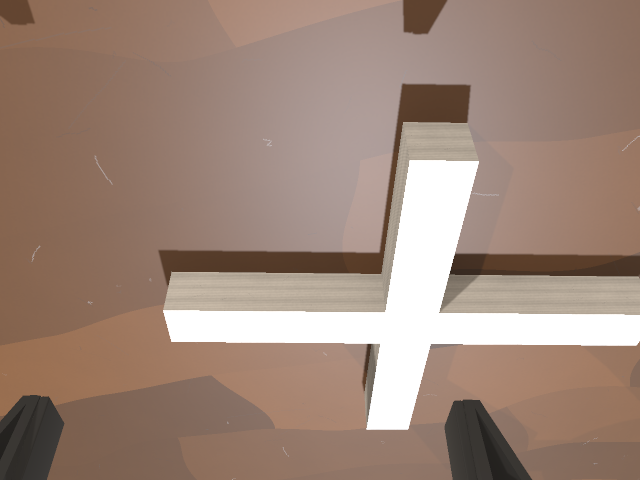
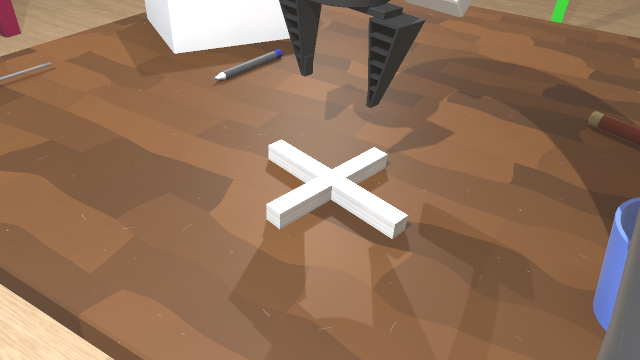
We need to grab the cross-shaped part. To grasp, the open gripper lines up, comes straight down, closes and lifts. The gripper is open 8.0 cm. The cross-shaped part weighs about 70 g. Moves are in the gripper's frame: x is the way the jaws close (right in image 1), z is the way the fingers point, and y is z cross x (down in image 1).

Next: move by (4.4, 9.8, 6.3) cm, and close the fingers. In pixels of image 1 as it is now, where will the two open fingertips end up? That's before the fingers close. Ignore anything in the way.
(289, 388) and (490, 390)

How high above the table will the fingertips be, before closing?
0.9 cm

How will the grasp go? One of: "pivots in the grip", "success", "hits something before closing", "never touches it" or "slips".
success
